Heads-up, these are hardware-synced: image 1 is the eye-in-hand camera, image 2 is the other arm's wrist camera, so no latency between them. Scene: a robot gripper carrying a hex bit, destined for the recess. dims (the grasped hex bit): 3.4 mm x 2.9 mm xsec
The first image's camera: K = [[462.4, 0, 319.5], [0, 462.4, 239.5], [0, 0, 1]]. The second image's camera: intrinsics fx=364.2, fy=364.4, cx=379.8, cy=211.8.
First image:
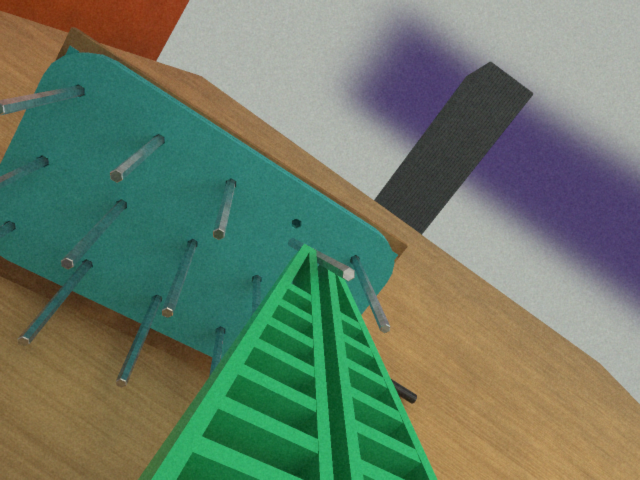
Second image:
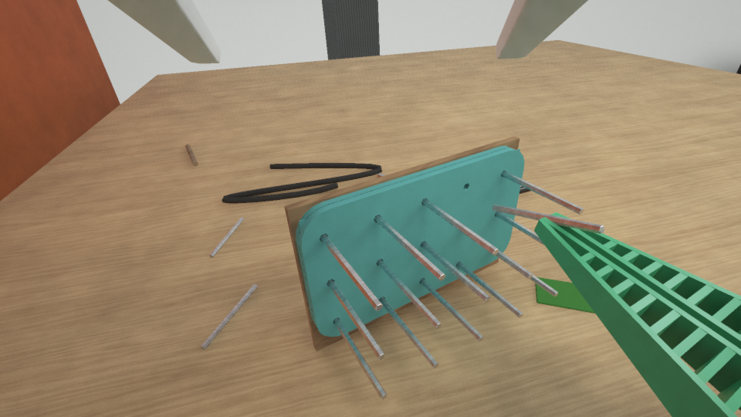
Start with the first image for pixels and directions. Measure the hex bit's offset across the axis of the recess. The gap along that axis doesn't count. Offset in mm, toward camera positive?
3 mm
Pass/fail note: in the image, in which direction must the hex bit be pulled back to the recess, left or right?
Right
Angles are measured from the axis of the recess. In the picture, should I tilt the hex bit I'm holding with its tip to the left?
No
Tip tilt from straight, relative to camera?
13° away from the camera.
